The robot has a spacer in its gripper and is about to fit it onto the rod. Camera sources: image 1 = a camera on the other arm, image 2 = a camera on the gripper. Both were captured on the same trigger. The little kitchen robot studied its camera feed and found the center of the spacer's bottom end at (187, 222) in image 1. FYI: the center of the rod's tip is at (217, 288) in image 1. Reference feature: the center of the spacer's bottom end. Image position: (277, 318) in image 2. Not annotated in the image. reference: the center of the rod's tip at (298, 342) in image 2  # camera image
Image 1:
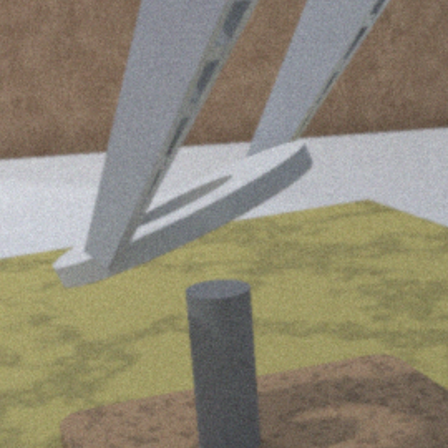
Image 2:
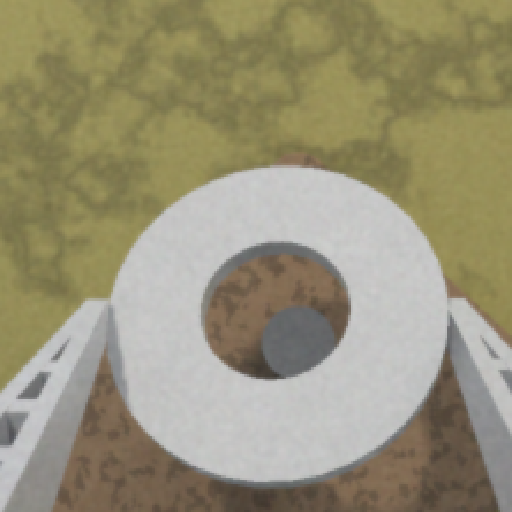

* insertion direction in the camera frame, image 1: [0.07, 0.93, 0.35]
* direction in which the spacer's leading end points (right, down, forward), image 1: [0.43, 0.87, 0.25]
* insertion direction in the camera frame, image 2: [-0.02, 0.17, 0.99]
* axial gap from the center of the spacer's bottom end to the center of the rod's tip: 16 mm
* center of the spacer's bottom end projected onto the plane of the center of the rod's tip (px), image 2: (278, 322)
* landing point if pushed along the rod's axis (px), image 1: (193, 292)
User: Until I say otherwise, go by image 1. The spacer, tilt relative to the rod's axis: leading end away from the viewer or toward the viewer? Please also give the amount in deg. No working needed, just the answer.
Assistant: toward, 5°
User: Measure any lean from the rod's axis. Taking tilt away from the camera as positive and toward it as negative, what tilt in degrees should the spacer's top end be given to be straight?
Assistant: -5°
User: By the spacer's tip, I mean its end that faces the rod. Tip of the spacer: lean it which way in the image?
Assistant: Left
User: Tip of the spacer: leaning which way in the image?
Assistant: Right
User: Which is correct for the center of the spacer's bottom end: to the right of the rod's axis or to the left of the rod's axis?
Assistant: left
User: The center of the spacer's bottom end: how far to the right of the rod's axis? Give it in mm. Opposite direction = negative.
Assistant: -6
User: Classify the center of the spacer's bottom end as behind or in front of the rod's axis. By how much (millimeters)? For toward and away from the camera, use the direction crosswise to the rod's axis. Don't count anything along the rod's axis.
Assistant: in front, 1 mm
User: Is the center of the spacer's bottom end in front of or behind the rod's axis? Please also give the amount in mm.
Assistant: in front, 1 mm
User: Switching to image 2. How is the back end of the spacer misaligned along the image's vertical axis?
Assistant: Tilted up
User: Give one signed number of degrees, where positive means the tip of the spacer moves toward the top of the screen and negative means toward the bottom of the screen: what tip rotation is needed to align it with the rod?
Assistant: 21
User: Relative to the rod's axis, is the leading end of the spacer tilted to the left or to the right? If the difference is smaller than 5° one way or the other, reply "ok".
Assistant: right
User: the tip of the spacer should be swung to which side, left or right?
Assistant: left
